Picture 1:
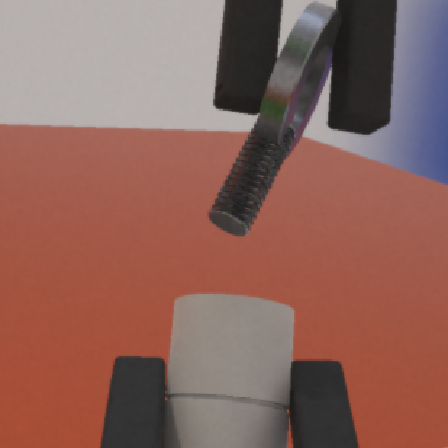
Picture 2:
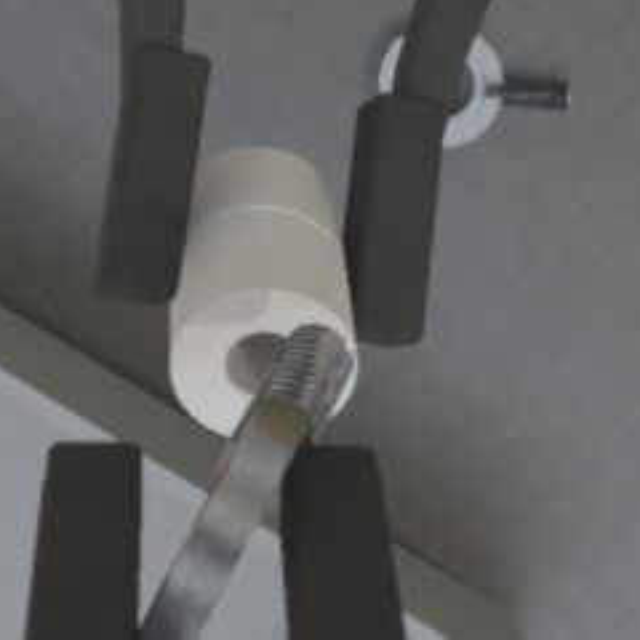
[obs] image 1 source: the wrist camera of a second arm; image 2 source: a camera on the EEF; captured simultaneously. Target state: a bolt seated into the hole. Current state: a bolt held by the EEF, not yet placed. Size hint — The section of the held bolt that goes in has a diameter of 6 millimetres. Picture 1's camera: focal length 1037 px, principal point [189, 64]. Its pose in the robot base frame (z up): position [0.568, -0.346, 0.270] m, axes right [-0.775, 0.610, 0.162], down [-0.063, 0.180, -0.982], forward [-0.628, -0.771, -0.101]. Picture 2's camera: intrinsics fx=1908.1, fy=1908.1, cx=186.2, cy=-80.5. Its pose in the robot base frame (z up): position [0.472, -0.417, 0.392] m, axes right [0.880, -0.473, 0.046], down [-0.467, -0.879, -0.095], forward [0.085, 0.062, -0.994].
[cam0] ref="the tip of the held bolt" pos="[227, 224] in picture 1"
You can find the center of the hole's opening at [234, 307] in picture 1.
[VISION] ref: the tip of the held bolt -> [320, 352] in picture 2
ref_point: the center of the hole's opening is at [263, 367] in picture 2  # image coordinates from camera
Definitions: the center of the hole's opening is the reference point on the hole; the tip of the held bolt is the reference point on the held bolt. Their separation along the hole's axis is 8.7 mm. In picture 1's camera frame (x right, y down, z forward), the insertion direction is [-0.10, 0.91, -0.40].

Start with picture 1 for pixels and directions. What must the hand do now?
Tilt the bolt's rear end 21° left and 6° toward the camera, pivoting on its tip. Move the bolt 1.8 mm right and 8.9 mm away from the camera. Then guide it straight in.
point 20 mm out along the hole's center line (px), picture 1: [245, 165]
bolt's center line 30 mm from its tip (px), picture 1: [317, 46]
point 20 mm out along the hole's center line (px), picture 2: [273, 529]
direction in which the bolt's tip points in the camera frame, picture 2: [0.37, -0.38, 0.85]
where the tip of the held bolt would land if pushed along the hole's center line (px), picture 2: [314, 288]
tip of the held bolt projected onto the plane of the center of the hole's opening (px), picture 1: [221, 292]
